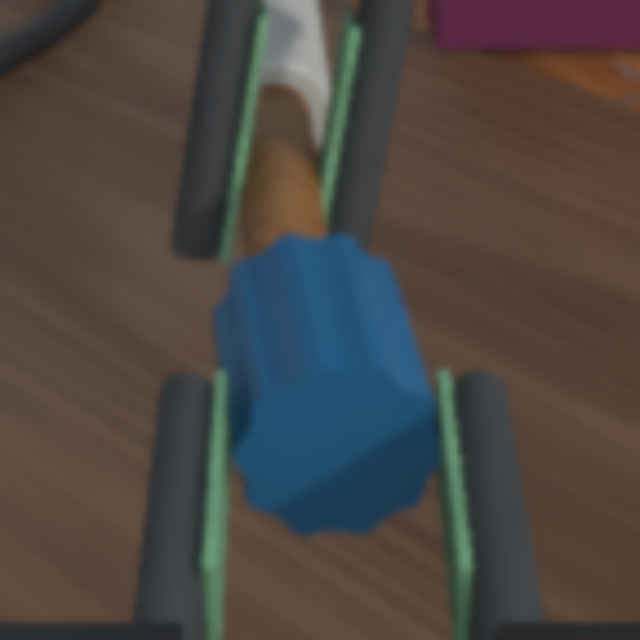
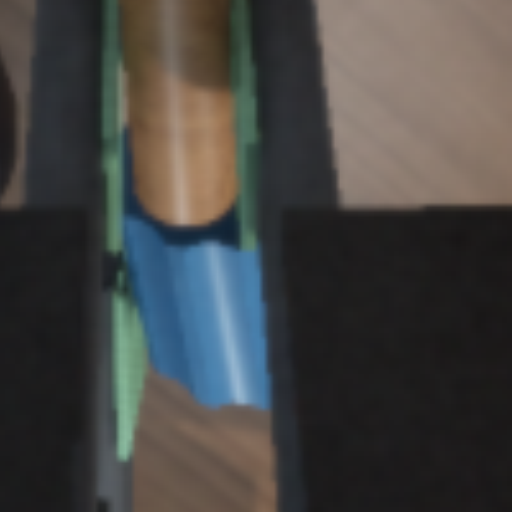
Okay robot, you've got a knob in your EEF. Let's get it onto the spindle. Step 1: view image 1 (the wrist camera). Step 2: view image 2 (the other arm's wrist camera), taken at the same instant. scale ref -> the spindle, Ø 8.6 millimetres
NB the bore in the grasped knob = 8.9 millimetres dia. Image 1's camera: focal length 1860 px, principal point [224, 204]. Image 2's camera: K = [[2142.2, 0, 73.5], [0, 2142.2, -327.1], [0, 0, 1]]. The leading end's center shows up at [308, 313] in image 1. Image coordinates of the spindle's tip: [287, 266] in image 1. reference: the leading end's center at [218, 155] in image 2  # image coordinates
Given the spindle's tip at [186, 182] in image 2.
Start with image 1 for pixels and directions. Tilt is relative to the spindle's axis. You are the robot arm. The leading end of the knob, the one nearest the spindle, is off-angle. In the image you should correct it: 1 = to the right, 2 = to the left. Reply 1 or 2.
1
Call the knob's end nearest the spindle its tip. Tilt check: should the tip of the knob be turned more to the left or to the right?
right
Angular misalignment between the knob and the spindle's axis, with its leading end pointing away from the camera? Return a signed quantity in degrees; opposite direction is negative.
0
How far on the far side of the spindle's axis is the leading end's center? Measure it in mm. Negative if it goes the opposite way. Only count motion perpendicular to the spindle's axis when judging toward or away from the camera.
4.6
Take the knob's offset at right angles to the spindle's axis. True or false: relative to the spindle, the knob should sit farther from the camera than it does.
False
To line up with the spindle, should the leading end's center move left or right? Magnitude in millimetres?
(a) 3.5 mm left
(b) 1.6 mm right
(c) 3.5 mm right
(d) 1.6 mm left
d
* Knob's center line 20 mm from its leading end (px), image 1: [334, 429]
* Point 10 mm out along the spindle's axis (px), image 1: [292, 319]
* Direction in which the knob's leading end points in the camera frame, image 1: [-0.08, -0.49, 0.87]
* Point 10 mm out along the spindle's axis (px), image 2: [191, 253]
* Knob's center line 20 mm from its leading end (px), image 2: [240, 291]
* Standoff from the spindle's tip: 1.9 mm
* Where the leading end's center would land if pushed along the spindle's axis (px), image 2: [217, 141]
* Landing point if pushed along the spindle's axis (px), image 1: [307, 303]
